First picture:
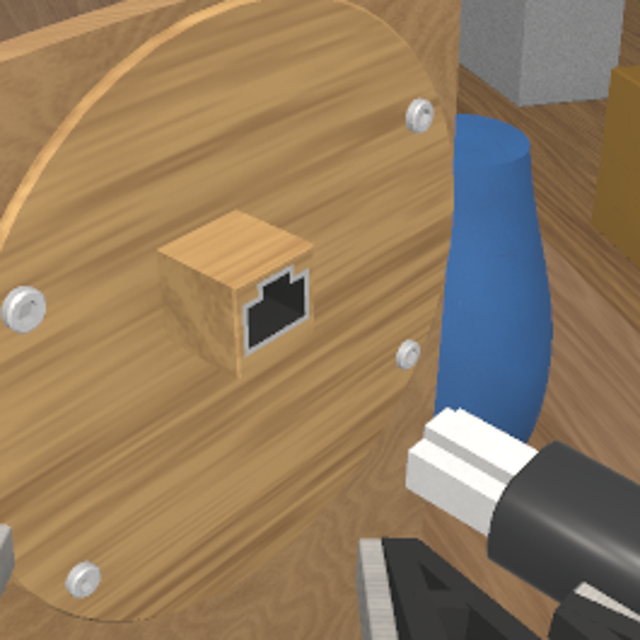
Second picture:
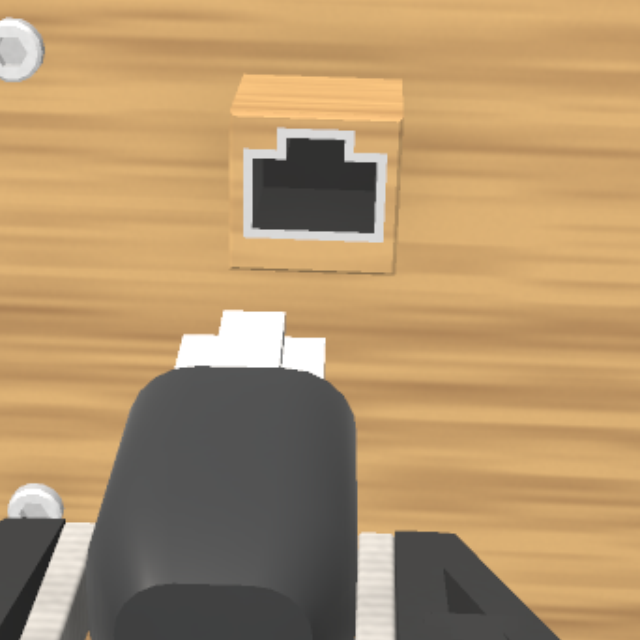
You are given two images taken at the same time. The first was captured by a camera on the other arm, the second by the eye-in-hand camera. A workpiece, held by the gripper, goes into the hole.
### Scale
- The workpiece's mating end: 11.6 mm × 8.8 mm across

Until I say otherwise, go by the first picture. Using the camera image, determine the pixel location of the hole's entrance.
[277, 312]
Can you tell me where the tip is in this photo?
[431, 446]
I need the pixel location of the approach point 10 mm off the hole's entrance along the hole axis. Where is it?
[326, 337]
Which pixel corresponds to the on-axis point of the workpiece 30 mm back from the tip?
[619, 555]
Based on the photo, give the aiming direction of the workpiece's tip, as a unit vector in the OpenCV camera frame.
[-0.70, -0.45, 0.55]
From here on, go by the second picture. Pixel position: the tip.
[254, 371]
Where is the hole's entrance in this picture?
[314, 196]
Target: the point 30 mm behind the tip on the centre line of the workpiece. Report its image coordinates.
[227, 557]
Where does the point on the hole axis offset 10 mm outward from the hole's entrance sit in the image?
[309, 226]
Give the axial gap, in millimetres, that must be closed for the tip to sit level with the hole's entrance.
32.6 mm
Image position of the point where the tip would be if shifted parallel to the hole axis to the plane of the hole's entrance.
[278, 247]
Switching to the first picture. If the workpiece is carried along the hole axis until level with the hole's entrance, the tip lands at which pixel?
[262, 351]
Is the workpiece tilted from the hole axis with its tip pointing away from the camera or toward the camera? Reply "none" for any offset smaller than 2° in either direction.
none
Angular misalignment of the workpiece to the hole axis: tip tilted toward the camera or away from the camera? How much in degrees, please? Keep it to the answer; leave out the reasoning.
toward, 1°
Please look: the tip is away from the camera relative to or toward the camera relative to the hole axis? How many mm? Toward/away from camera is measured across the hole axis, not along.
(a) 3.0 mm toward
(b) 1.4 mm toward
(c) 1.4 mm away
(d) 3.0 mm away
c
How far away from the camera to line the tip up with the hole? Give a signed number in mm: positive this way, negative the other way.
-1.4
